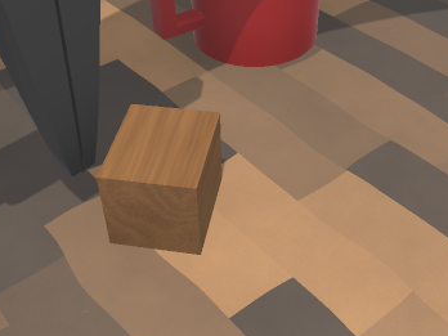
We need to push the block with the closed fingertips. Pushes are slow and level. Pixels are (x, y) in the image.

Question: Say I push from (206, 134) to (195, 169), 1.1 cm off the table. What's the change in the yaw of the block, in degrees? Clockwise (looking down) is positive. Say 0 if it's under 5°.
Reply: 18
